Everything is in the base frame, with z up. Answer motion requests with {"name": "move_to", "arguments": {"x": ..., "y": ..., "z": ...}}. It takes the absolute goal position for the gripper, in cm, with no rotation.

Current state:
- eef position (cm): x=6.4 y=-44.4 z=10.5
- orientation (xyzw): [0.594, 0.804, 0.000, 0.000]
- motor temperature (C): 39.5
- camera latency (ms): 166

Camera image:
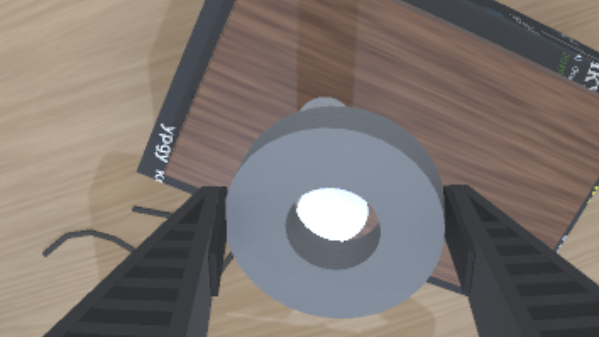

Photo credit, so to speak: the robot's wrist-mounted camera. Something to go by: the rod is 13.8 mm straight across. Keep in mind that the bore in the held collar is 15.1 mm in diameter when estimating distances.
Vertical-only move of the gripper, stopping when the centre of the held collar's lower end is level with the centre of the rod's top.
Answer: {"name": "move_to", "arguments": {"x": 6.4, "y": -44.4, "z": 8.8}}
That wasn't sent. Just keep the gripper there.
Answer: {"name": "move_to", "arguments": {"x": 6.4, "y": -44.4, "z": 10.5}}
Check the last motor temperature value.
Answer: 39.5 C
